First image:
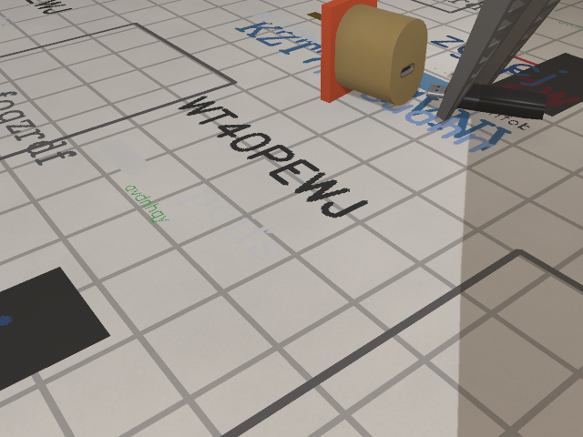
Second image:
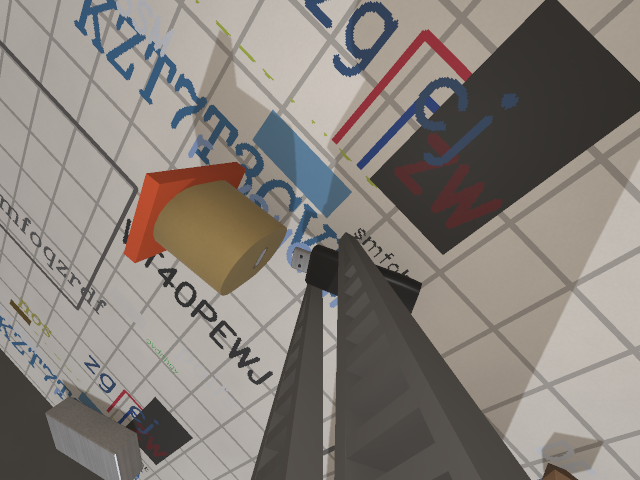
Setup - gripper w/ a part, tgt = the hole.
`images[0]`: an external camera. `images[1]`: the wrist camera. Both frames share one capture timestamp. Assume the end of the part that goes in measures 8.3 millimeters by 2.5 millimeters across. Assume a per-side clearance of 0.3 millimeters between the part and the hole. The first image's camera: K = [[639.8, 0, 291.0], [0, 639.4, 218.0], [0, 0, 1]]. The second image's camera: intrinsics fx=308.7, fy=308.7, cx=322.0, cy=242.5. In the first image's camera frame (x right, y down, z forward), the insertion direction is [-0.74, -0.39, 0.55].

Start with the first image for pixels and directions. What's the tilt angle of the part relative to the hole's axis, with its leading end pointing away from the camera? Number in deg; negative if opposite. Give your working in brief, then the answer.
If it were straight, the part would be seen about 63° from end-on
It's seen about 81° from end-on
Its tail end leans 81 - 63 = 18° farther from the camera, so its leading end points closer to the camera
Answer: -18

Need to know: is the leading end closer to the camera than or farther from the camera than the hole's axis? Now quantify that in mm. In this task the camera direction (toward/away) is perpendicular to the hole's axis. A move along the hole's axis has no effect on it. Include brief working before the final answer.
The first image: leading end at (429, 90), hole at (407, 70)
The second image: leading end at (293, 256), hole at (260, 258)
Let g be the gap along the axis, d the offset away from the first image's camera, and s the offset downward in the first image
s ≈ 4.7 mm
In the first image it looks 10.6 mm out along the axis: 0.87 g + 0.48 d = 10.6
In the second image it looks -7.7 mm across the axis (down is positive): -0.99 d - 0.17 s = -7.7
Solving: g = 8.3 mm, d = 7.0 mm
Answer: farther, 7.0 mm
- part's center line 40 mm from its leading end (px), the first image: (534, 105)
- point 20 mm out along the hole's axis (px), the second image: (305, 294)
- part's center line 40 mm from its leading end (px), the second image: (403, 298)
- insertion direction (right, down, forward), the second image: [-0.79, -0.60, 0.11]
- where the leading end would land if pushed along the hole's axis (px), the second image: (275, 242)
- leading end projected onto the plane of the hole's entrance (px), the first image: (411, 84)
